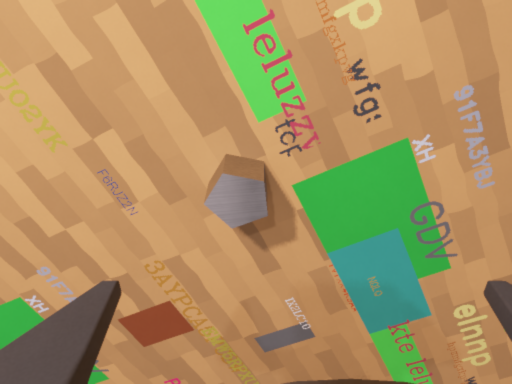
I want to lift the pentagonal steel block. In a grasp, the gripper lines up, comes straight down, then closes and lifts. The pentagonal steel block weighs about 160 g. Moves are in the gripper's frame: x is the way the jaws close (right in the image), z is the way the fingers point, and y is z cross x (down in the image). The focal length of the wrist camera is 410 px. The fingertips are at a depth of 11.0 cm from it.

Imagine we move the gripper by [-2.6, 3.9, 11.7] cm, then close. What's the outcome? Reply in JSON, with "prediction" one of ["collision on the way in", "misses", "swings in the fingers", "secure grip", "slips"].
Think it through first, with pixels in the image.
Open fingertips: [149, 188] and [323, 187]
Their height above the table: 1.4 cm
Way in: clear.
The fingers overlap it by 0.9 cm from their tips.
Width at the pads: 3.2 cm
Once gripped, the pads press on it about 20° from head-on.
Weight: about 160 g
Center of mass: [239, 190], 0.3 cm horizontally from the middle of where it's gripped
The pads can hold that.
Answer: {"prediction": "secure grip"}
